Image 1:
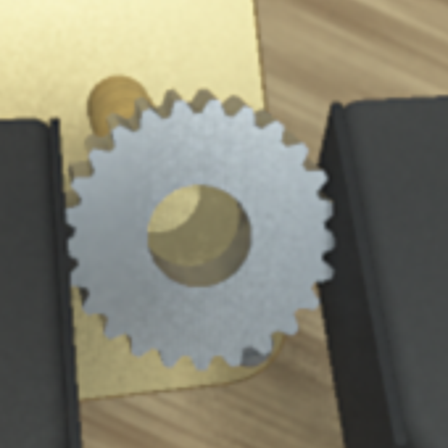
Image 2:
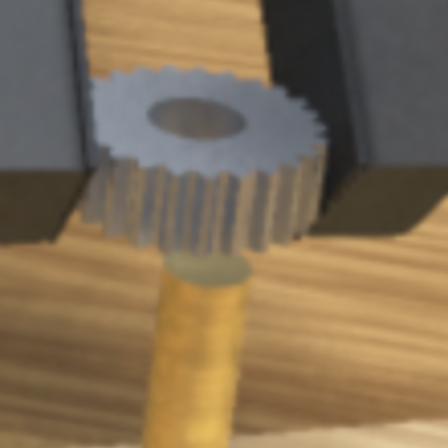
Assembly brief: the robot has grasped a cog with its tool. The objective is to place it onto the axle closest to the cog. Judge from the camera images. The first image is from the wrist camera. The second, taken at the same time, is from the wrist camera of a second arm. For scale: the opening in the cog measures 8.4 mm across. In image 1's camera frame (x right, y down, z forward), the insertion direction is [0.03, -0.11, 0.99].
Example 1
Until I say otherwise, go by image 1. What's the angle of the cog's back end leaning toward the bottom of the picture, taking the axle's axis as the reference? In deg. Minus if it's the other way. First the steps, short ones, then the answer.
Leading end at (188, 217)
10 mm back along its center line: (203, 244)
If it were straight, that would be at (202, 244)
The difference has a component of 0.2 px toward the top of the picture
At about 12.51 px/mm, that's 0.2 / 12.51 = 0.0 mm
Its back end leans asin(0.0 / 10) = 0° that way
=> 0
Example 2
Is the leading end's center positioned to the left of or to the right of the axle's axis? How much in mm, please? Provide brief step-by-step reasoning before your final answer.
Leading end at (188, 217), axle at (155, 189)
Gap along the axis ≈ 6.2 mm
Pushed straight on, it lands at (181, 202)
Its miss has a component of 25.5 px right
Scale that way ≈ 11.34 px/mm
Offset = 25.5 / 11.34 = 2.2 mm
=> Right, 2.2 mm
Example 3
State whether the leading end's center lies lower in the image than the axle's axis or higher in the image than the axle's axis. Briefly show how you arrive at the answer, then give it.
Leading end at (188, 217), axle at (155, 189)
Gap along the axis ≈ 6.2 mm
Pushed straight on, it lands at (181, 202)
Its miss has a component of 12.5 px toward the bottom of the picture
Scale that way ≈ 11.12 px/mm
Offset = 12.5 / 11.12 = 1.1 mm
=> Lower
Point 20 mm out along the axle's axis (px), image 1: (179, 241)
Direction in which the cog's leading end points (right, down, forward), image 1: [0.02, -0.11, 0.99]
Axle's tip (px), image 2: (207, 265)
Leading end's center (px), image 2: (187, 195)
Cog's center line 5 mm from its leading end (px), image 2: (193, 142)
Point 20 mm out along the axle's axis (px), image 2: (235, 52)
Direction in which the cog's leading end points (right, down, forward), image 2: [-0.07, 0.91, 0.40]
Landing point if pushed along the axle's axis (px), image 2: (179, 258)
